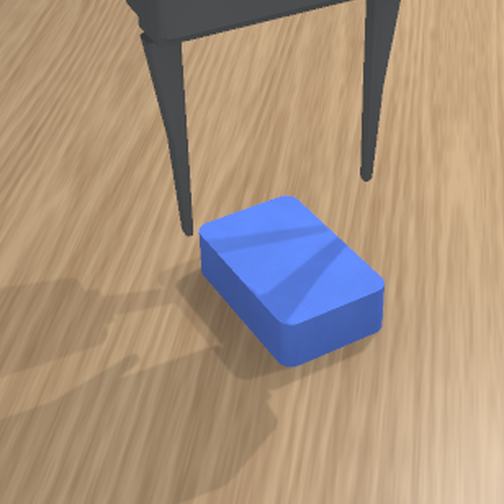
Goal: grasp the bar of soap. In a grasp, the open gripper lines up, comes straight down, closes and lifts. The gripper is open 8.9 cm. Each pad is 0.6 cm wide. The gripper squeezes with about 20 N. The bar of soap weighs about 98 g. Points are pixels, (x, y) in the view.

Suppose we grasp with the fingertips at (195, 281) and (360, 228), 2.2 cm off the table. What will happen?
It's held firmly, and lifts cleanly.
